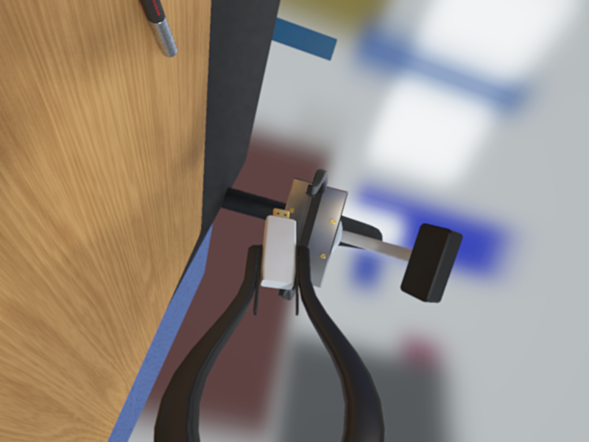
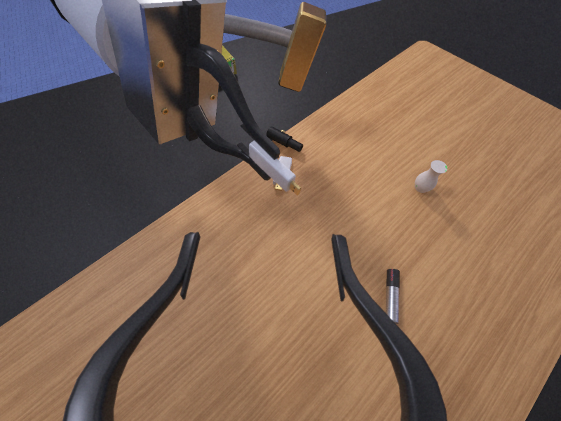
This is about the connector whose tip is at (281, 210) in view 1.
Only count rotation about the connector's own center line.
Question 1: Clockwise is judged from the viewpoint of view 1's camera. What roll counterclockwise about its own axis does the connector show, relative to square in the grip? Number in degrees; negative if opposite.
-14.1

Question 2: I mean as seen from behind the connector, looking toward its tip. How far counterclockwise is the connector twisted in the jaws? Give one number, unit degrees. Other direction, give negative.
-14.1

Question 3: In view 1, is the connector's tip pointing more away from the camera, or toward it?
away
